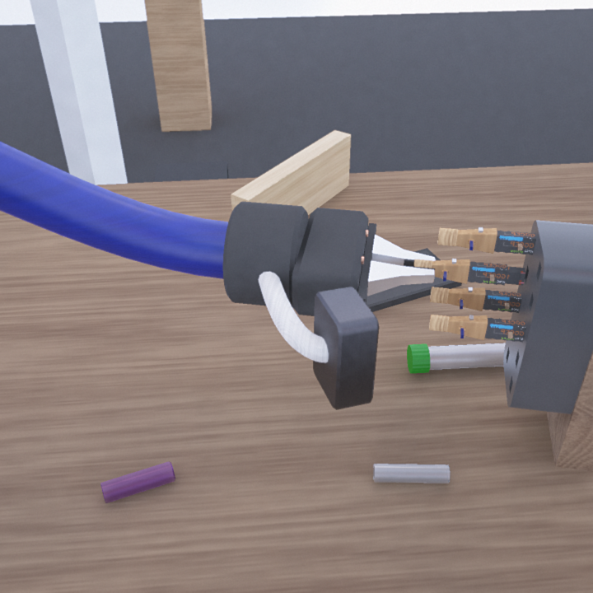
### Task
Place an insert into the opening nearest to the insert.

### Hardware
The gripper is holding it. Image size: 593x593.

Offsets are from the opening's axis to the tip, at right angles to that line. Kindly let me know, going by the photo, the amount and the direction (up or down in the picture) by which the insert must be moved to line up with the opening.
Up, 1.5 mm
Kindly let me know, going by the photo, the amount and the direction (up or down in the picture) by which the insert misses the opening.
Down, 1.5 mm
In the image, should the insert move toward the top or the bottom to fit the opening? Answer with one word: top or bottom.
top
